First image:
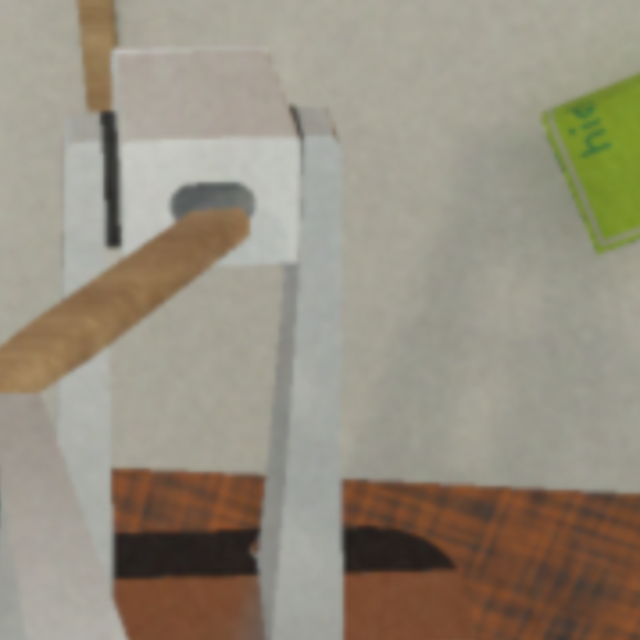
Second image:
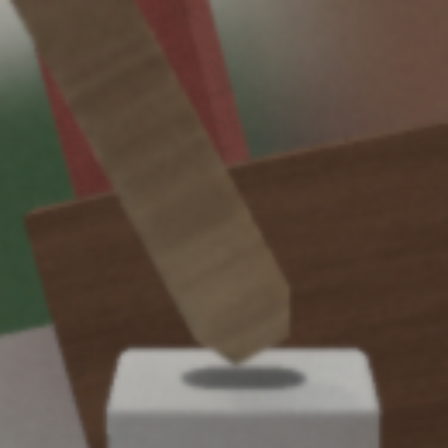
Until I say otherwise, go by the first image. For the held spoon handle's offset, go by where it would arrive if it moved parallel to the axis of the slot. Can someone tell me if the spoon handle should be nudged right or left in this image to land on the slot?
It should be nudged left.

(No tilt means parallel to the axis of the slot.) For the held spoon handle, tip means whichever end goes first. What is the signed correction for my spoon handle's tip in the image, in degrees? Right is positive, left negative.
-26°

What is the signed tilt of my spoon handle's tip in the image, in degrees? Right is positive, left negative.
26°

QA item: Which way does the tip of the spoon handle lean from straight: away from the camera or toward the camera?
The tip leans 14° away from the camera.

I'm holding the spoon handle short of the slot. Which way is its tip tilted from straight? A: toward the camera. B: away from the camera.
B

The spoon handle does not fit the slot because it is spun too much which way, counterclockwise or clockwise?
counterclockwise

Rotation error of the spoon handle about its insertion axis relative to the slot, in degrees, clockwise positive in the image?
-13

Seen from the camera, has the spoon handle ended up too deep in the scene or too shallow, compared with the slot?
Too deep
